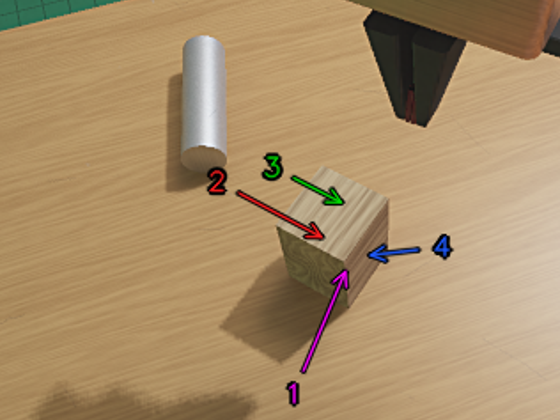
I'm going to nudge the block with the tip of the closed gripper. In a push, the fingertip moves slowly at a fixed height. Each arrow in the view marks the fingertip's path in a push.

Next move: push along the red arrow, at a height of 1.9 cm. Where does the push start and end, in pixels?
From (238, 193) to (321, 236)

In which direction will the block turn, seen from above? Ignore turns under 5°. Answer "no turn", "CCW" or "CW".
no turn
